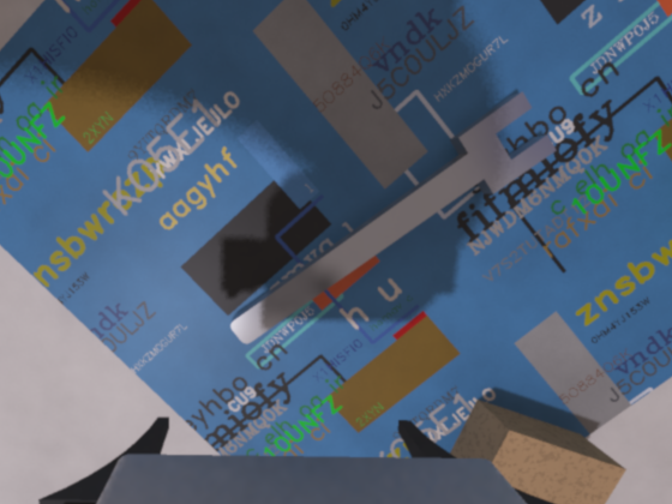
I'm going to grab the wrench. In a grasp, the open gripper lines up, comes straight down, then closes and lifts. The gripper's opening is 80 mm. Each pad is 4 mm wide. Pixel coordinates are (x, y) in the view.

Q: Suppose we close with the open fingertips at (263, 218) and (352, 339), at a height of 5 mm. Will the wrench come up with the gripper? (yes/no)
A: yes
